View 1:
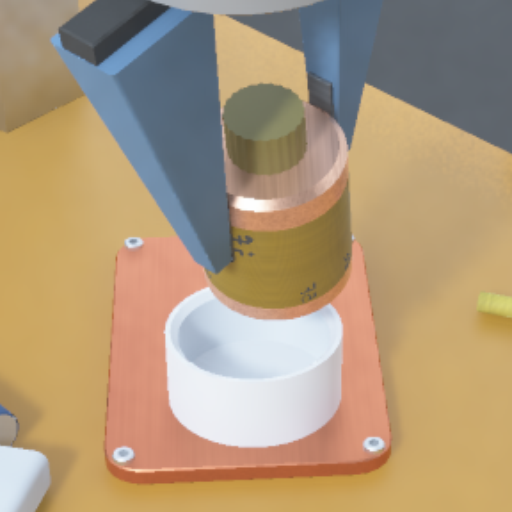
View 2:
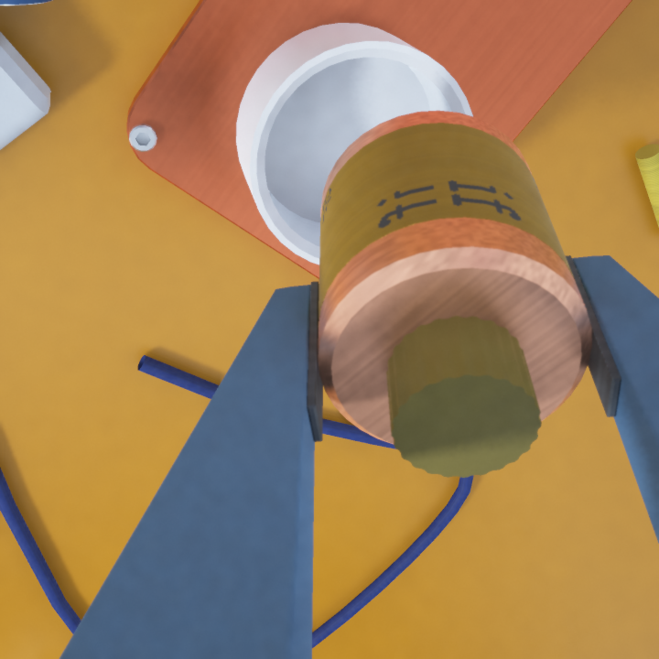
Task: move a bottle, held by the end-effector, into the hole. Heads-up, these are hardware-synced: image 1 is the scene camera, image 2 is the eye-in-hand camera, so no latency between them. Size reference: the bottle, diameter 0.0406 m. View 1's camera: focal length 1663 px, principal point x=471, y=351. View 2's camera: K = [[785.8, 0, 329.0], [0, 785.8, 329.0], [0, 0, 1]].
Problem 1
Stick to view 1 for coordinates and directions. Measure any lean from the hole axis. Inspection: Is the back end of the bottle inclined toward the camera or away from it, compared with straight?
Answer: The back end is inclined 16° toward the camera.
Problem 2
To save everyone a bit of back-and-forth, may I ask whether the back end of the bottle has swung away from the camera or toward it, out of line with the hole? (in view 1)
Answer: Toward
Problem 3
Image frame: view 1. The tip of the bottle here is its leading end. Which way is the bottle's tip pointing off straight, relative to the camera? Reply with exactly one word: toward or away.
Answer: away
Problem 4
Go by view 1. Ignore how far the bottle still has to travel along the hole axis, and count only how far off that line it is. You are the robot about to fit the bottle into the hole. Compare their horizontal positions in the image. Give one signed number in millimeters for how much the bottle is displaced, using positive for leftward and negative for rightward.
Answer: -7.1 mm
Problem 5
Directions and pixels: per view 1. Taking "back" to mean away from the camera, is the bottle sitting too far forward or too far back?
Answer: too far back
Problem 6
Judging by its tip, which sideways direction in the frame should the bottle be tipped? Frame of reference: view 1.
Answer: Left
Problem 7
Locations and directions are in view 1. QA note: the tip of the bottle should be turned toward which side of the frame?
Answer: Left
